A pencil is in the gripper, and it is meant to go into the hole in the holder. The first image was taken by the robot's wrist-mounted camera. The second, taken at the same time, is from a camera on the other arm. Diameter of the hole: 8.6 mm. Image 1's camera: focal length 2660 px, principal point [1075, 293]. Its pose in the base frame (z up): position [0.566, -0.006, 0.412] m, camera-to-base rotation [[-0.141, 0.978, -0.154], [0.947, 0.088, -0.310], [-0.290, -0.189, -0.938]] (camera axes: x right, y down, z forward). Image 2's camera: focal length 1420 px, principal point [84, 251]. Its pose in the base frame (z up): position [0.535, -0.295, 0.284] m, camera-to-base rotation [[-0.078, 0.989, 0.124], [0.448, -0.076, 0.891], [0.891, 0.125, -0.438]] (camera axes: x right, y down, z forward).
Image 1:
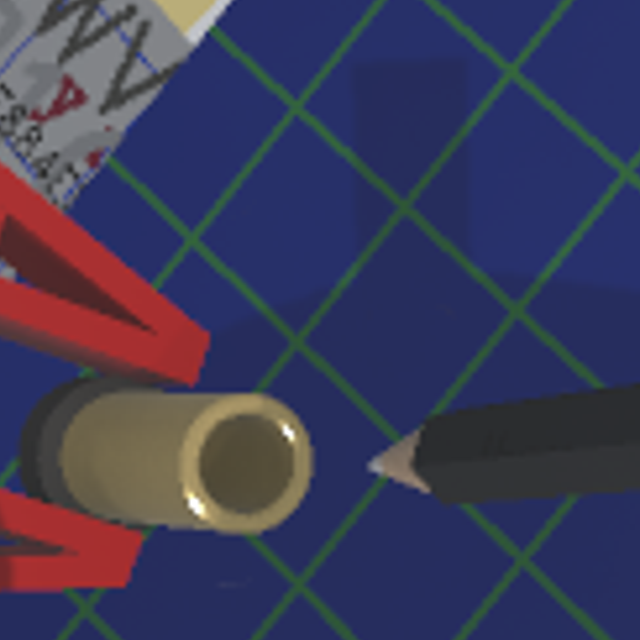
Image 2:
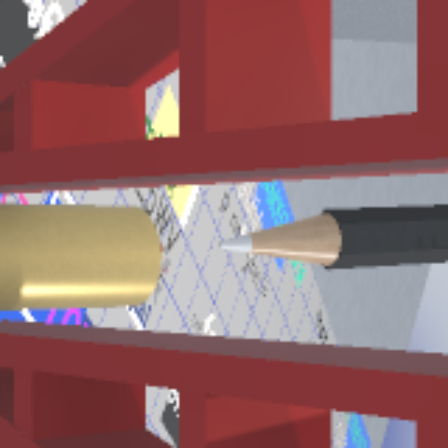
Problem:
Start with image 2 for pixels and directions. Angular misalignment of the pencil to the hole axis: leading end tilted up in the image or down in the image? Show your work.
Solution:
Leading end at [220, 244]
30 mm back along its center line: [405, 235]
If it were straight, that would be at [390, 244]
The difference has a component of 9.0 px up in the image
At about 7.28 px/mm, that's 9.0 / 7.28 = 1.2 mm
Its rear end leans asin(1.2 / 30) = 2° that way, so its leading end points down in the image
Answer: down
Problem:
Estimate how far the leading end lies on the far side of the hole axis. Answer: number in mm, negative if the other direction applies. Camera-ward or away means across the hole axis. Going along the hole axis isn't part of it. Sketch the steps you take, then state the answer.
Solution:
Image 2: leading end at [220, 244], hole at [133, 256]
Image 1: leading end at [373, 465], hole at [249, 463]
Let g be the gap along the axis, d the offset away from image 2's camera, and s the offset downward in image 2
s ≈ -1.4 mm
In image 2 it looks 10.9 mm out along the axis: 0.82 g - 0.58 d = 10.9
In image 1 it looks 9.8 mm out along the axis: 0.42 g + 0.88 d - 0.23 s = 9.8
Solving: g = 15.6 mm, d = 3.3 mm
Answer: 3.3
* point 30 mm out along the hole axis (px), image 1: [420, 474]
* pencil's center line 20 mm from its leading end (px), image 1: [477, 453]
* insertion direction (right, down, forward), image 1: [-0.67, 0.02, 0.74]
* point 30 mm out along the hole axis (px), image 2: [322, 255]
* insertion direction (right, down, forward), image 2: [-0.84, 0.00, -0.55]
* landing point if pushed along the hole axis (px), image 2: [118, 244]
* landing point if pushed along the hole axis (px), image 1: [287, 460]
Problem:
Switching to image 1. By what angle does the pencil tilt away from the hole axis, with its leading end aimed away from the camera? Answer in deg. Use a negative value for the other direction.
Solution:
5
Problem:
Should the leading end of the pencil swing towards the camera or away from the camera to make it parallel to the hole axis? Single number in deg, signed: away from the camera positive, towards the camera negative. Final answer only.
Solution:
-5
